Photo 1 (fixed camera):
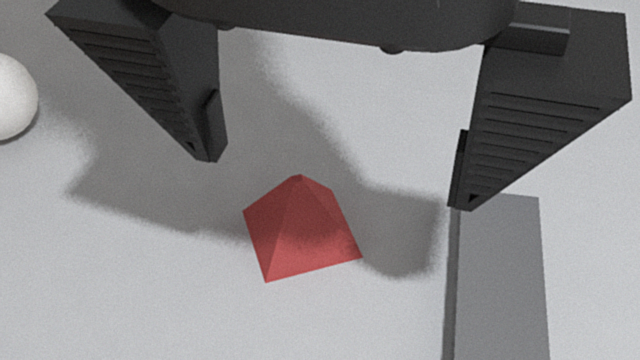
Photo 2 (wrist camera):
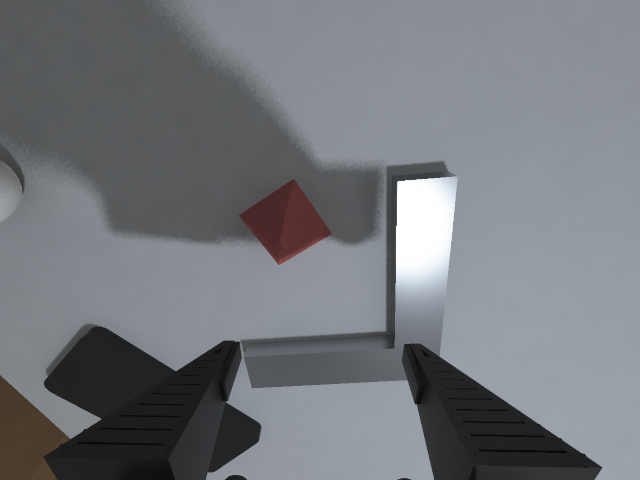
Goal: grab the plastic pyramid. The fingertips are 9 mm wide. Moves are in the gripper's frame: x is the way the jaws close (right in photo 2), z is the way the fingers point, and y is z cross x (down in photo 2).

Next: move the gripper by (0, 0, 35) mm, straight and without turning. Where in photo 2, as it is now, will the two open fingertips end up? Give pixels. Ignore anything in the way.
(259, 296) and (385, 298)

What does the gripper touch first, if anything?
Nothing

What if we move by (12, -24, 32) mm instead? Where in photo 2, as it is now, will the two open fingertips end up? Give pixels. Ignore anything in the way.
(279, 258) and (417, 260)

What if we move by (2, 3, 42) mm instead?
(265, 294) and (385, 295)

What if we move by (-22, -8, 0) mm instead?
(182, 332) and (347, 335)

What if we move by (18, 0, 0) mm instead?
(287, 350) and (449, 352)
